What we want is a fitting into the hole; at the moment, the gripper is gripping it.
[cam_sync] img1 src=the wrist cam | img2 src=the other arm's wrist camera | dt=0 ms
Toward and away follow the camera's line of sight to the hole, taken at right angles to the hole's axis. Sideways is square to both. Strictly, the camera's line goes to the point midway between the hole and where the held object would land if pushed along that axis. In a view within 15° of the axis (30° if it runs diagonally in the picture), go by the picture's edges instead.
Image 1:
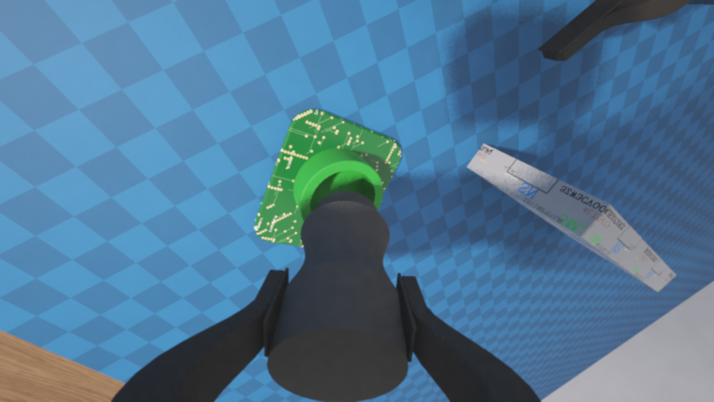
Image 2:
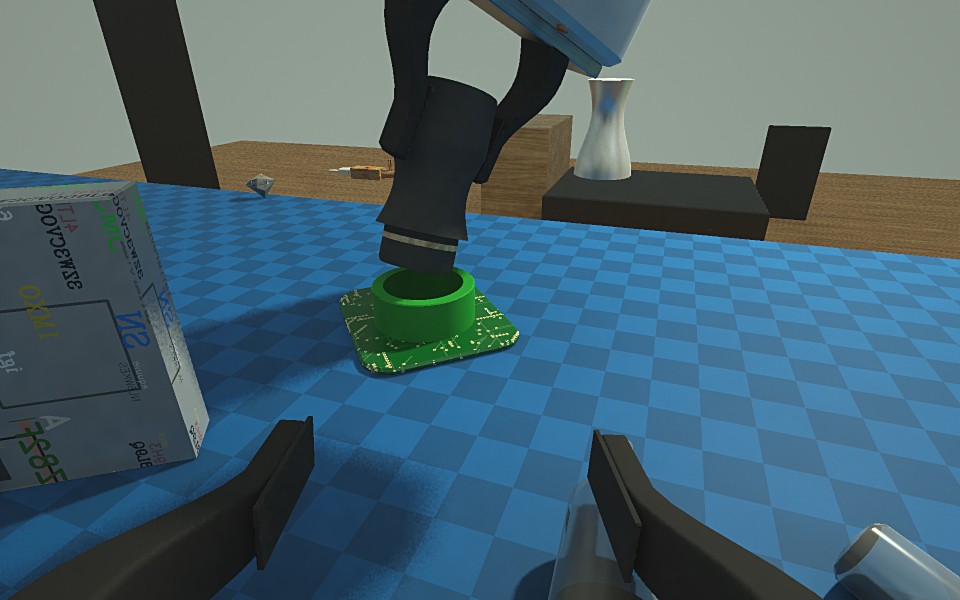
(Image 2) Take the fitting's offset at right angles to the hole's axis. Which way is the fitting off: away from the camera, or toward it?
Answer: away

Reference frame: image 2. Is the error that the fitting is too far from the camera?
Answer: Yes

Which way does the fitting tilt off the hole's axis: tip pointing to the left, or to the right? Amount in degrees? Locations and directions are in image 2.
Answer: 15° left

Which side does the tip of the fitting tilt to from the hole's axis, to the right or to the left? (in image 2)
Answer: left

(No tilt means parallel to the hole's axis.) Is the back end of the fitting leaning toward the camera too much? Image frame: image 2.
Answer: No

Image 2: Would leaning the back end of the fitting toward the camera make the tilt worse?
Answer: No

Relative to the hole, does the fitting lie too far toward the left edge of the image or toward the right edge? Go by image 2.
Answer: It lies too far toward the left edge.

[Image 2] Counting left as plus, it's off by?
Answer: 2.9 mm

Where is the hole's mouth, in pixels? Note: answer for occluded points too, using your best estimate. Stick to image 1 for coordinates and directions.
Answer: (343, 201)

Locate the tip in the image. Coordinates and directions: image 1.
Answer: (346, 217)

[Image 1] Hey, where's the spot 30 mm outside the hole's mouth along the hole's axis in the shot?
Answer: (368, 239)

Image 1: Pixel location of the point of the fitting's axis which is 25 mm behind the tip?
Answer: (344, 254)

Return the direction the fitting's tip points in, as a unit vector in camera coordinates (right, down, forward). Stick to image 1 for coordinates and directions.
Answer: [0.00, -0.55, 0.84]

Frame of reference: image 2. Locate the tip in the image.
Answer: (415, 266)

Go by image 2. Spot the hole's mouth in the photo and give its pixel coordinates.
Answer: (423, 282)

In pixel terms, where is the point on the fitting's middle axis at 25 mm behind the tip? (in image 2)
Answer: (427, 206)

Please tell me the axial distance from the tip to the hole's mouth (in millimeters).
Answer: 5.5

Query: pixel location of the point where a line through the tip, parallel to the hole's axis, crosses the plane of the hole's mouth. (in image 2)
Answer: (416, 278)

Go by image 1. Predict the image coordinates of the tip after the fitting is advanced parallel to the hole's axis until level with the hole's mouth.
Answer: (342, 211)

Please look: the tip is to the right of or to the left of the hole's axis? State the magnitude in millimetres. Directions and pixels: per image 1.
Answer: 2.9 mm left
